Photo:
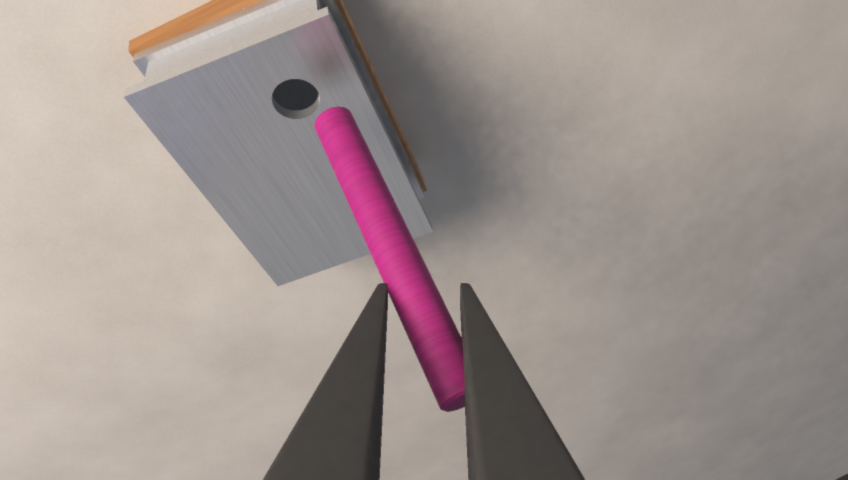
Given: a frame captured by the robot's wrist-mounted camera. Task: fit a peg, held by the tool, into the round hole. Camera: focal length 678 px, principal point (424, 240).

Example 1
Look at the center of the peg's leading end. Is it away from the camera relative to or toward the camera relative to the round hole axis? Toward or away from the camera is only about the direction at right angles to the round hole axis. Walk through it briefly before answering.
Tip at (332, 119), round hole at (295, 99)
Gap along the axis ≈ 13.1 mm
Pushed straight in, it lands at (329, 91)
Its miss has a component of 6.2 px toward the camera
Scale that way ≈ 3.12 px/mm
Offset = 6.2 / 3.12 = 2.0 mm
Final answer: Toward

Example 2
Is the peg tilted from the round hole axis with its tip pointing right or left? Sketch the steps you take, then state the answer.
Tip at (332, 119)
50 mm back along its center line: (405, 275)
If it were straight, that would be at (348, 259)
The difference has a component of 59.0 px right
At about 4.59 px/mm, that's 59.0 / 4.59 = 12.9 mm
Its tail end leans asin(12.9 / 50) = 15° that way, so its tip points left
Final answer: Left

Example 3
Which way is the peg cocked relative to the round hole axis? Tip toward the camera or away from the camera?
Toward

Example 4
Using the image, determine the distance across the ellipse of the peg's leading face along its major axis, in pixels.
34 px

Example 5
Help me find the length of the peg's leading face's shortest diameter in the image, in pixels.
23 px

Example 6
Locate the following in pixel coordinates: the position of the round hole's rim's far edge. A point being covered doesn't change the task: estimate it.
(297, 119)
